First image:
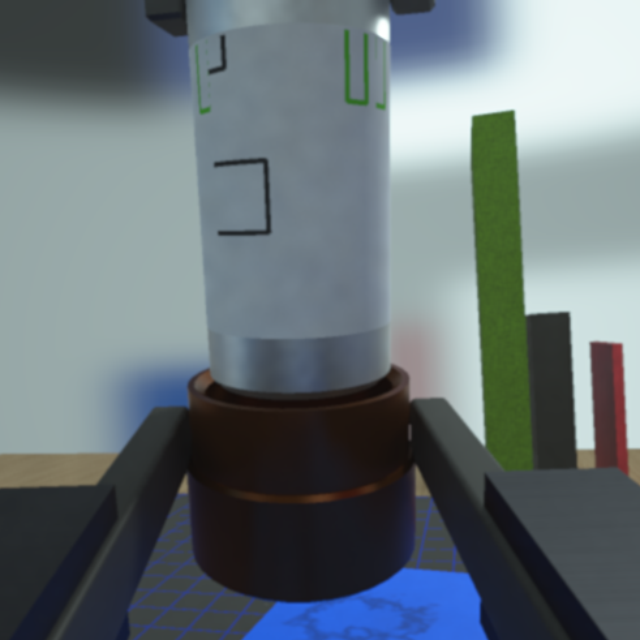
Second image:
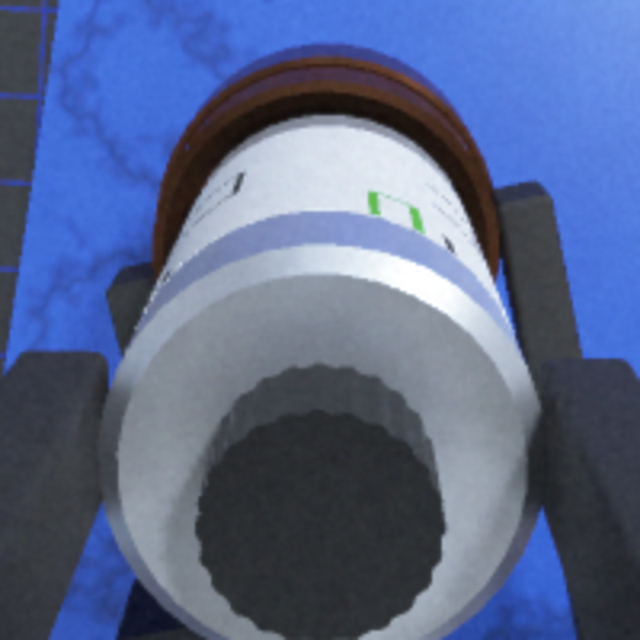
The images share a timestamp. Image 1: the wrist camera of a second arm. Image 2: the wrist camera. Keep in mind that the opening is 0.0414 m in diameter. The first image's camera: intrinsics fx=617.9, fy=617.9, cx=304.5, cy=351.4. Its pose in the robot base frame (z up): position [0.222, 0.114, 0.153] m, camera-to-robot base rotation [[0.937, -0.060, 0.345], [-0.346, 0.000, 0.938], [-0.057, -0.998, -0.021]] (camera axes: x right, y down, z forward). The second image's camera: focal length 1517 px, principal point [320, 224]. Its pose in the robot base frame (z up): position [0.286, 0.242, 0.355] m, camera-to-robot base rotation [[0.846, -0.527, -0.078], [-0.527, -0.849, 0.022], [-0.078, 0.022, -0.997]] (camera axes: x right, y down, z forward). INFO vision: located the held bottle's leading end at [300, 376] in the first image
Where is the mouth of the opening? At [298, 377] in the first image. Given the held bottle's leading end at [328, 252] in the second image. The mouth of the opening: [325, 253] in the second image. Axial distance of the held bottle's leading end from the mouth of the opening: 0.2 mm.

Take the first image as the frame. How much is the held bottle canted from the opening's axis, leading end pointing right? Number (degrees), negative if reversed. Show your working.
Leading end at [300, 376]
50 mm back along its center line: [292, 138]
If it were straight, that would be at [292, 138]
The difference has a component of 0.2 px left
At about 4.92 px/mm, that's 0.2 / 4.92 = 0.0 mm
Its tail end leans asin(0.0 / 50) = 0° that way
Answer: 0
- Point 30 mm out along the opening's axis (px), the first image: [294, 239]
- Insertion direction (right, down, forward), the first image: [0.03, 0.98, 0.22]
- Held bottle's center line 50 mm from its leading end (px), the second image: [325, 359]
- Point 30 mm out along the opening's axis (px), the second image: [323, 311]
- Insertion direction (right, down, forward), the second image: [0.01, -0.21, 0.98]
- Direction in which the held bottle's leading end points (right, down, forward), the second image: [0.01, -0.21, 0.98]
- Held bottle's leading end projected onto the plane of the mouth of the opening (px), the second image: [328, 252]
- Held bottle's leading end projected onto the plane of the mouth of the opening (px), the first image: [300, 377]
